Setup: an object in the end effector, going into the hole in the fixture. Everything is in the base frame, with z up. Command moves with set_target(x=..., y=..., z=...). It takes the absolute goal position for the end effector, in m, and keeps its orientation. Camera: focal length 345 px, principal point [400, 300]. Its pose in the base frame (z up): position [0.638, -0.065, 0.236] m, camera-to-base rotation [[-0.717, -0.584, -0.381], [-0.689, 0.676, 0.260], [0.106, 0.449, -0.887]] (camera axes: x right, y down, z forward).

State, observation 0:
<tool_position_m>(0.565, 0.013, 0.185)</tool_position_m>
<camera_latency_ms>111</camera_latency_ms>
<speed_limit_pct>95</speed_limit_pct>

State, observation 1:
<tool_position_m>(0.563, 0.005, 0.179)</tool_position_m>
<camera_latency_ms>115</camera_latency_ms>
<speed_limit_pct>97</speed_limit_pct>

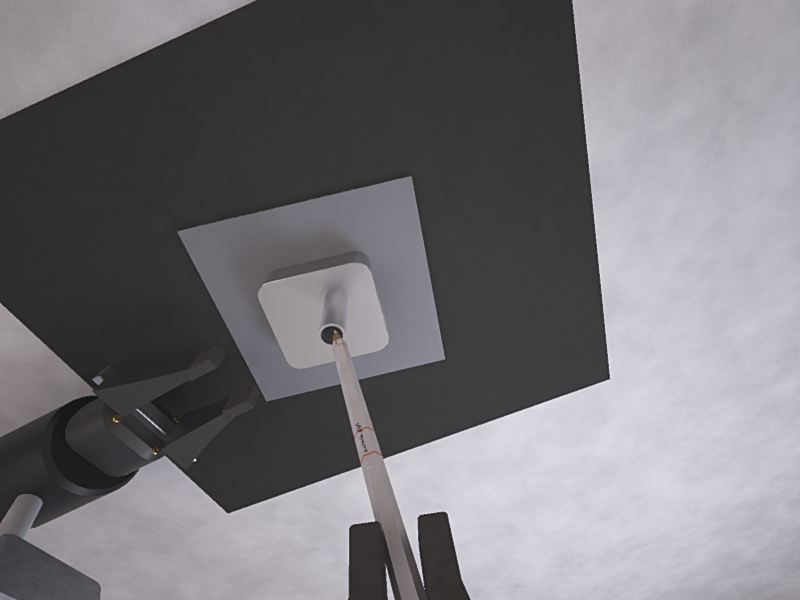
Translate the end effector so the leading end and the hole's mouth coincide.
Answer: set_target(x=0.562, y=0.009, z=0.178)
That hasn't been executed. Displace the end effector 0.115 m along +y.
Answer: set_target(x=0.563, y=0.120, z=0.179)
